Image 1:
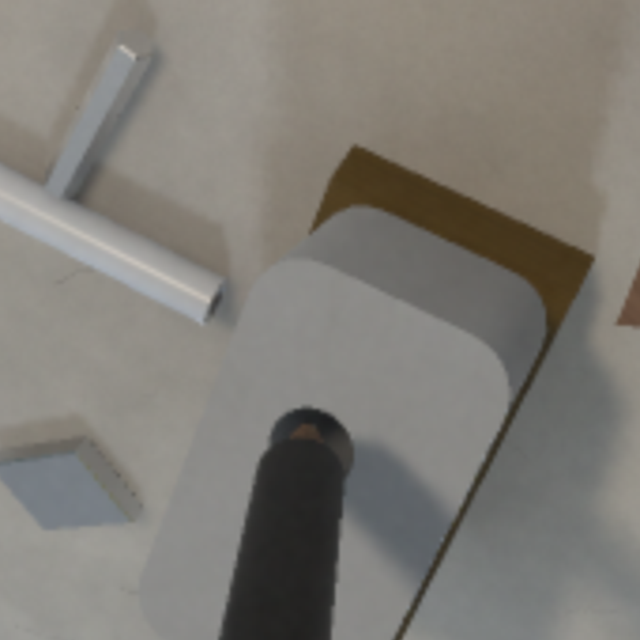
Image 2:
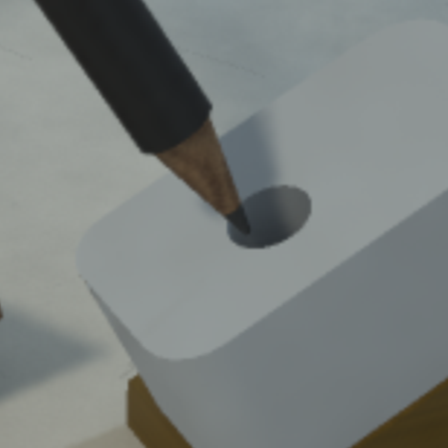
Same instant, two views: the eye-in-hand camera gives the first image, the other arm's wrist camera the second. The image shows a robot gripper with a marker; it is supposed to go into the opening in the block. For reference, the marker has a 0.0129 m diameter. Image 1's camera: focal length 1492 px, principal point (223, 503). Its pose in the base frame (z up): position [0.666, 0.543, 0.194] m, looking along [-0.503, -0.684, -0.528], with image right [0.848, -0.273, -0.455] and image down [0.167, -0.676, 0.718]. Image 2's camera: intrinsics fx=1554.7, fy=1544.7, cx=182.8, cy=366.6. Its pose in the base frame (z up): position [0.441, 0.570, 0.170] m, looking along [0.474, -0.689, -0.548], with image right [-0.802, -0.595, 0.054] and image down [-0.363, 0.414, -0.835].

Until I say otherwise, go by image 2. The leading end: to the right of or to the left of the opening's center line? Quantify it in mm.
4.1 mm left
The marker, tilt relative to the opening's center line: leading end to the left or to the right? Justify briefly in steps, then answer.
Leading end at (247, 232)
30 mm back along its center line: (146, 84)
If it were straight, that would be at (178, 87)
The difference has a component of 28.5 px to the left
At about 6.83 px/mm, that's 28.5 / 6.83 = 4.2 mm
Its rear end leans asin(4.2 / 30) = 8° that way, so its leading end points to the right
=> Right
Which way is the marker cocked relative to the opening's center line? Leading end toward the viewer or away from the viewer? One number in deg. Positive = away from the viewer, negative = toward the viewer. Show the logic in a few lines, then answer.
If it were straight, the marker would be seen about 51° from end-on
It's seen about 63° from end-on
Its rear end leans 63 - 51 = 12° away from the viewer, so its leading end points toward the viewer
=> -12
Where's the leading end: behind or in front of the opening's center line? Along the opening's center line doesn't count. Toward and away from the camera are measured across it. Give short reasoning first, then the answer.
Image 2: leading end at (247, 232), opening at (269, 216)
Image 1: leading end at (308, 423), opening at (311, 450)
Let g be the gap along the axis, d the offset away from image 2's camera, and s the offset to the right in image 2
s ≈ -4.1 mm
In image 2 it looks -0.9 mm out along the axis: 0.78 g + 0.63 d + 0.01 s = -0.9
In image 1 it looks -3.0 mm across the axis (right is positive): 1.0 d - 0.02 s = -3.0
Solving: g = 1.4 mm, d = -3.1 mm
=> In front
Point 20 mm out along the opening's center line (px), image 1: (271, 499)
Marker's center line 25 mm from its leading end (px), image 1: (298, 487)
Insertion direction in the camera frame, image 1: [0.34, -0.39, 0.85]
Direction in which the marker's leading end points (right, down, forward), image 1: [0.11, -0.41, 0.90]
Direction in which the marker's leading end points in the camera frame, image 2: [0.52, 0.69, 0.50]
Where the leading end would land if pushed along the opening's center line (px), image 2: (250, 238)
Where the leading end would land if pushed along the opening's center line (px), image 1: (311, 419)
